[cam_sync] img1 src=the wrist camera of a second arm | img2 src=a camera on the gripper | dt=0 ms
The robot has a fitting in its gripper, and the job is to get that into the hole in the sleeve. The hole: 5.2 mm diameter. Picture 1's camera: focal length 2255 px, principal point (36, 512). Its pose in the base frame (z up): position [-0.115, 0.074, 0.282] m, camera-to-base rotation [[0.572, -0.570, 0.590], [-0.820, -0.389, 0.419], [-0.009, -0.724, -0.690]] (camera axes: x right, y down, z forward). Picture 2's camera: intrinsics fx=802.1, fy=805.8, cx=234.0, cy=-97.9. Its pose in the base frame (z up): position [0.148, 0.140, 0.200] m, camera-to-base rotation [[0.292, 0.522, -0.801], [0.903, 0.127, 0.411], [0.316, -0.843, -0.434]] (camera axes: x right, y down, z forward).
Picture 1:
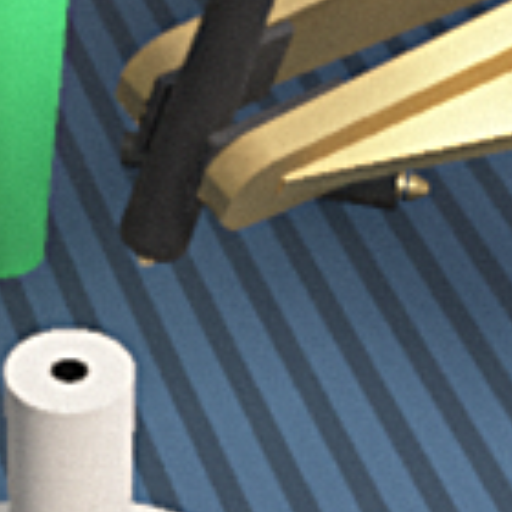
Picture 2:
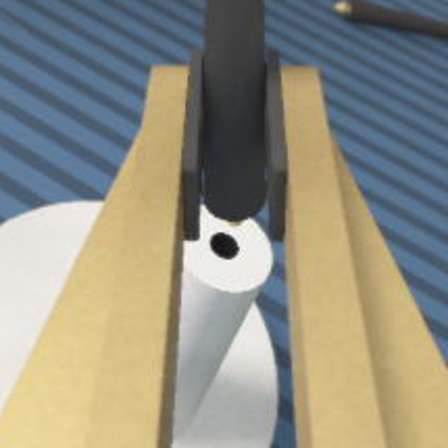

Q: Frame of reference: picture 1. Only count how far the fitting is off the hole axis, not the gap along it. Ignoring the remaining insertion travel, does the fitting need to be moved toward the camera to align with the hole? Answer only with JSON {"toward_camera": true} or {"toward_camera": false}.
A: {"toward_camera": true}
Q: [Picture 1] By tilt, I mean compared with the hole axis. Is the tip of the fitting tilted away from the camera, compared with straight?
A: Yes
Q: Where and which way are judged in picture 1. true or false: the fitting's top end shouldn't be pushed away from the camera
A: false
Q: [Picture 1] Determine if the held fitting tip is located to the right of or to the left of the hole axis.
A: Right
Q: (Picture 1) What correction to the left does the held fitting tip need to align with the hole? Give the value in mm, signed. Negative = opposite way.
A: +9.4
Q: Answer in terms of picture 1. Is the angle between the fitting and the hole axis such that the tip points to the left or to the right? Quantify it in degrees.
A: Left, 12°
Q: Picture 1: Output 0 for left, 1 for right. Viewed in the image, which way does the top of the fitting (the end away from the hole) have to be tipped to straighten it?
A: 0
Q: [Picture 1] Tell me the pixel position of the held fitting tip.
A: (145, 259)
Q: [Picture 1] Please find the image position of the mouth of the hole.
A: (69, 370)
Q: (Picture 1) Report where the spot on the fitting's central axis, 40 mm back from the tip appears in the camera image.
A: (227, 38)
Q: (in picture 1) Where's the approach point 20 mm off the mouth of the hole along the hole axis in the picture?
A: (69, 246)
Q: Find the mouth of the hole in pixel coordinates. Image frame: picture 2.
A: (224, 245)
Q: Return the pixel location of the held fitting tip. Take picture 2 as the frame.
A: (234, 221)
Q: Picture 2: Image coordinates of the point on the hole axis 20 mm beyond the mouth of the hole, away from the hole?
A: (264, 160)
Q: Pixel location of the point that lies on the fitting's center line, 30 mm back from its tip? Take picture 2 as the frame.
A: (234, 56)
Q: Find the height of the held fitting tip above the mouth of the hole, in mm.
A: 15.9 mm
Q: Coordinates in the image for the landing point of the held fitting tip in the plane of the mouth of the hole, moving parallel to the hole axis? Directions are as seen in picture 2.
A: (202, 290)
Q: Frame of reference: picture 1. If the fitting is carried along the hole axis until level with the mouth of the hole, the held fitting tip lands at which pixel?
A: (142, 356)
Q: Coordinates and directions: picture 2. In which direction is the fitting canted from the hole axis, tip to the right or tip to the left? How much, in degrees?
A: Right, 17°
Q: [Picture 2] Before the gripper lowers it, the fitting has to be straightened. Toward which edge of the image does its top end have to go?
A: Right
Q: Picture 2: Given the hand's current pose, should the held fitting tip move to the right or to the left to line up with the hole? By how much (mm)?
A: Right, 0.2 mm
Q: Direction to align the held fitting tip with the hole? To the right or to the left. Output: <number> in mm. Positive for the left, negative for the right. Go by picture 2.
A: -0.2
